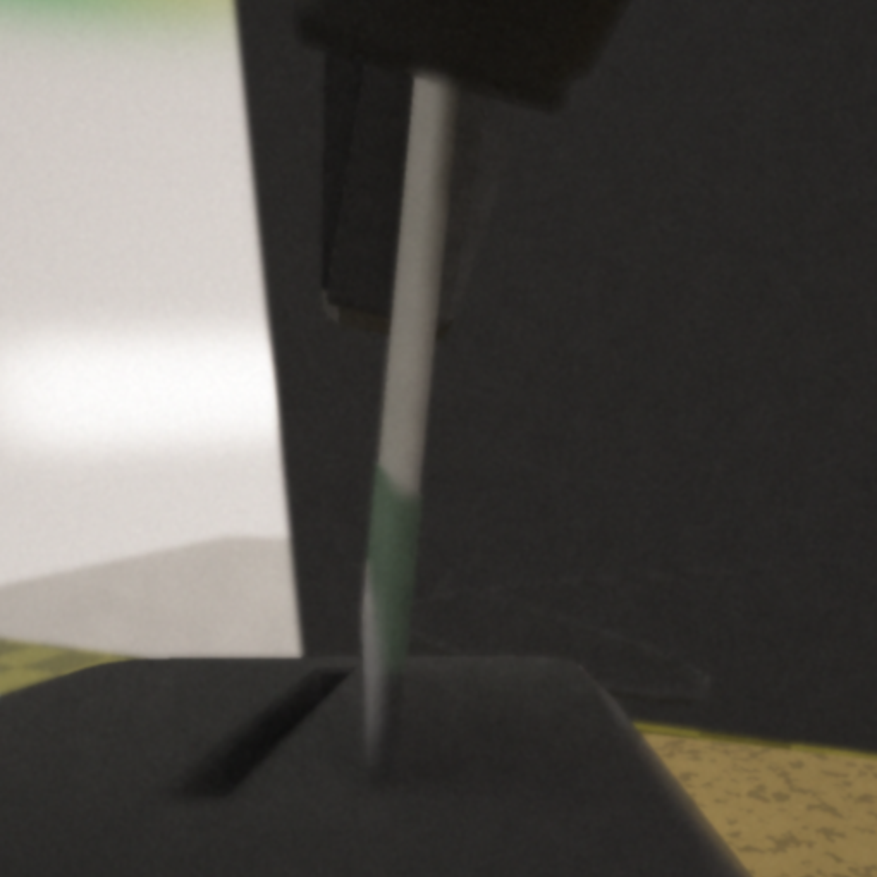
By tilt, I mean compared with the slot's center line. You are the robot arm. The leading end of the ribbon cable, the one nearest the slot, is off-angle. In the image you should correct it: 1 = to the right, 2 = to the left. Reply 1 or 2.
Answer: 1
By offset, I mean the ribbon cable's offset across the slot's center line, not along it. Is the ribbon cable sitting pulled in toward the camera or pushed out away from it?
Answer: Pulled in toward the camera, 1 mm.
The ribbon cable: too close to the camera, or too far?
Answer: Too close
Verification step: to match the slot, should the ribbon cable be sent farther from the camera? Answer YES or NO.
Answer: YES
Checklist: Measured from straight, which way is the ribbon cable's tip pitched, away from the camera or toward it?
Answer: The tip is pitched 7.5° away from the camera.
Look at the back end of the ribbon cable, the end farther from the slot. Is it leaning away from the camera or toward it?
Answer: Toward it
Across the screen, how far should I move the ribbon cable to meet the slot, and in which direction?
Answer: 4 mm to the left
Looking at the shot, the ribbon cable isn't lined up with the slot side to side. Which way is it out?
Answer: Right
